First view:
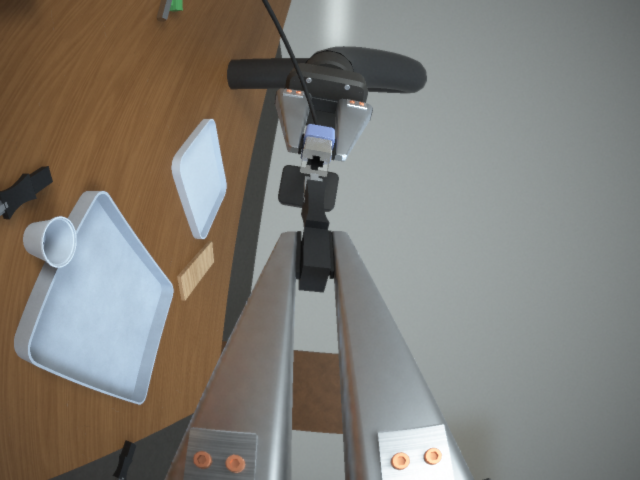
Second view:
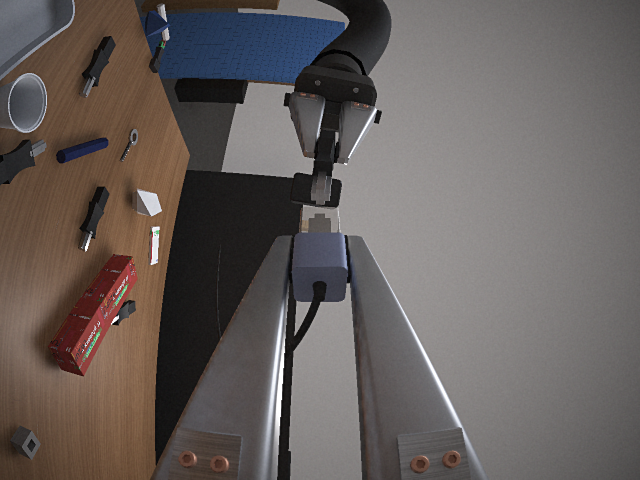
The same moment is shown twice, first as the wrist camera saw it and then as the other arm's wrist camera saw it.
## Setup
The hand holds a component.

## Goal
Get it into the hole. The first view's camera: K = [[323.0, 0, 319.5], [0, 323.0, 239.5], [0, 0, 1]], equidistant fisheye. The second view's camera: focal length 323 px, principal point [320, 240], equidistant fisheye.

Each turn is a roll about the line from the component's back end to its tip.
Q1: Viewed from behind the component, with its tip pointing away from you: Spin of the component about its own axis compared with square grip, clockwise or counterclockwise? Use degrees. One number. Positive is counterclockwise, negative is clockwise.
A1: -10
